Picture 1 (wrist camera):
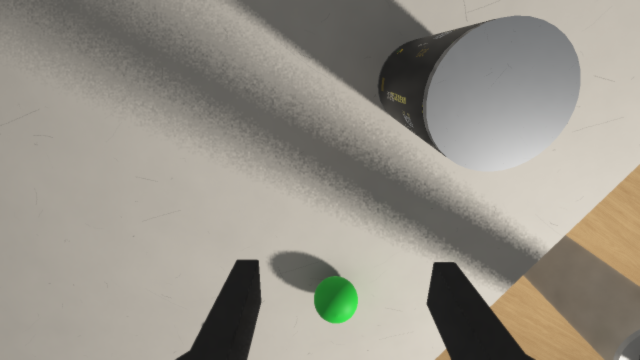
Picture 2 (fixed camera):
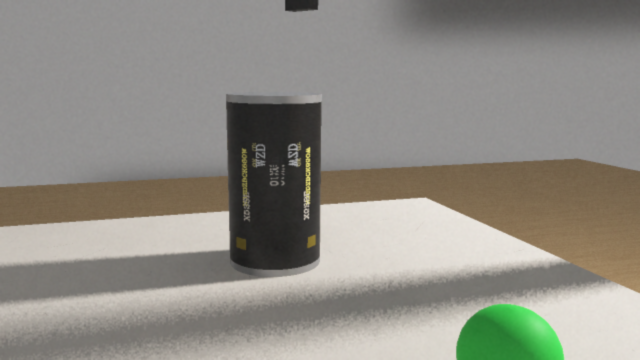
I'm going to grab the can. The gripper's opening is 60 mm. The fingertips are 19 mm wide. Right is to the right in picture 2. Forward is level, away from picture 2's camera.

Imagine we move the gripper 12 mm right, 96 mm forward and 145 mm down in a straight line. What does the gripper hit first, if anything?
The can
